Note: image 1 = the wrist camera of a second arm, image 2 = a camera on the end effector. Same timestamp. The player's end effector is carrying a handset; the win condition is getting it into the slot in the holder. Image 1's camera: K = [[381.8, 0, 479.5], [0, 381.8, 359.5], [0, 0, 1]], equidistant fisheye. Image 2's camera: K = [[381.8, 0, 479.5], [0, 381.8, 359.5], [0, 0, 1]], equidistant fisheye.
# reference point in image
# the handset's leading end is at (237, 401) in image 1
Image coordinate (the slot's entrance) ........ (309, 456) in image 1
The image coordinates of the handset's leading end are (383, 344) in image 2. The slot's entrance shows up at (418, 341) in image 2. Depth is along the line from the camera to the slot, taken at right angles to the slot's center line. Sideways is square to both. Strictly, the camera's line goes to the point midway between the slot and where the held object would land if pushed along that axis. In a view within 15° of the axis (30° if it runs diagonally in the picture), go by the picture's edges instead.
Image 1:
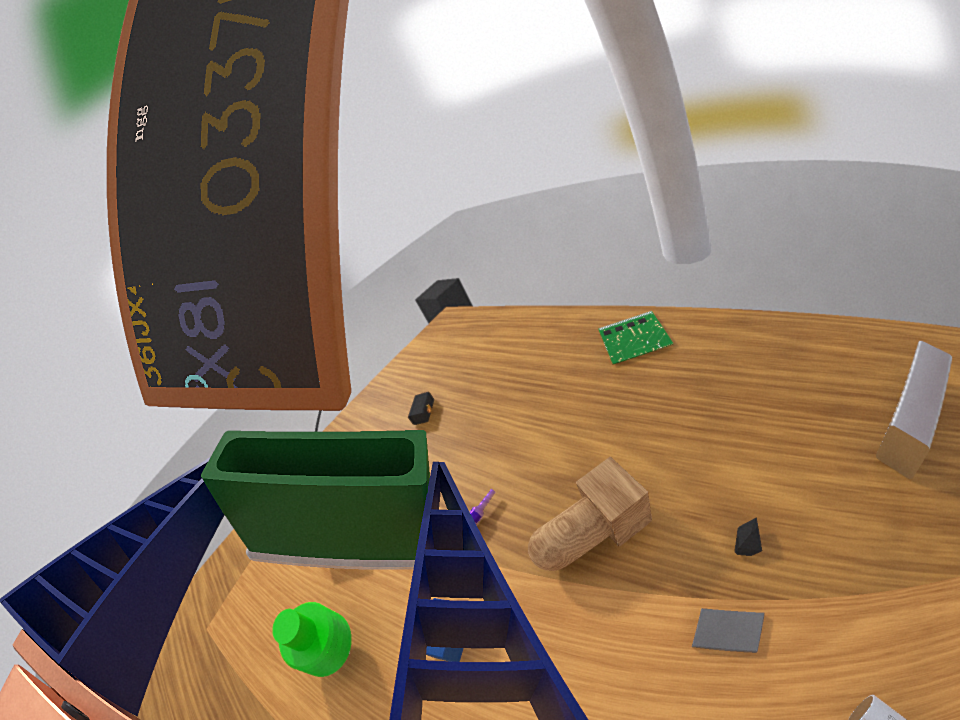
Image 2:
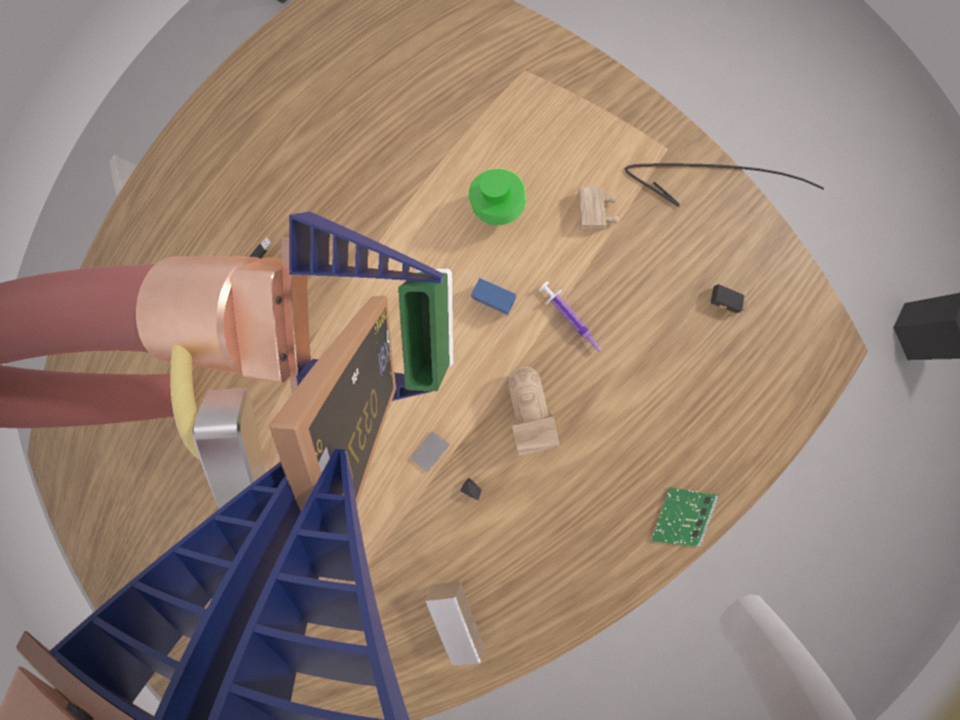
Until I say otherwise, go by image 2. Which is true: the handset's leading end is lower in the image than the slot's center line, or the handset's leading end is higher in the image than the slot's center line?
higher
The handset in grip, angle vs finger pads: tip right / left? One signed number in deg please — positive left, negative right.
0
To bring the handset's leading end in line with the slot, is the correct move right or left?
right
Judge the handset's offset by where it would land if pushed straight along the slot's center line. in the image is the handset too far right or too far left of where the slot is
too far left
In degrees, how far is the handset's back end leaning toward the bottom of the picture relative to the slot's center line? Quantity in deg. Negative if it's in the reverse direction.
1
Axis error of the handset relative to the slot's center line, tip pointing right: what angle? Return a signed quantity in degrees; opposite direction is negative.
-8
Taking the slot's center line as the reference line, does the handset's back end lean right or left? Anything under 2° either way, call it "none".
right
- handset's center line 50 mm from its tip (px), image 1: (207, 139)
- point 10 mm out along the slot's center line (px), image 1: (299, 425)
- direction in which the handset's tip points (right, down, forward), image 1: [-0.03, 0.92, 0.38]
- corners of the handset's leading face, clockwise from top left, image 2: (372, 297), (386, 296), (394, 388), (382, 388)
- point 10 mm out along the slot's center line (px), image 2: (413, 348)
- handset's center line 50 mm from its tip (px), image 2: (354, 401)
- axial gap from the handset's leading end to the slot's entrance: 24.5 mm
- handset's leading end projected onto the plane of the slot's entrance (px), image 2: (399, 327)
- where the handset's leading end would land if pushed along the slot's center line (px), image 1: (272, 485)
